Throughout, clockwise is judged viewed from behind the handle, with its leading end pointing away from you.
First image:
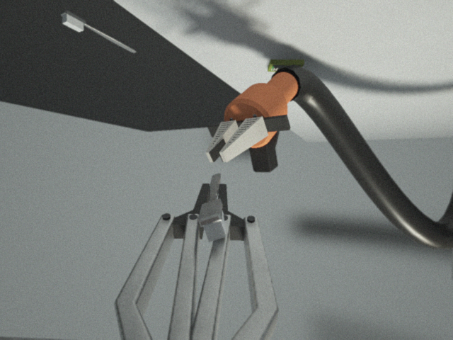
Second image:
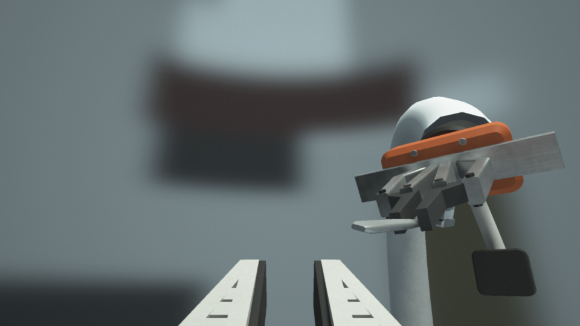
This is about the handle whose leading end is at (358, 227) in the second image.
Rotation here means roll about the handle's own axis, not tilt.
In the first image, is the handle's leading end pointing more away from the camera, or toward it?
Away
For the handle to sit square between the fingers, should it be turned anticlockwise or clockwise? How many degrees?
20° clockwise
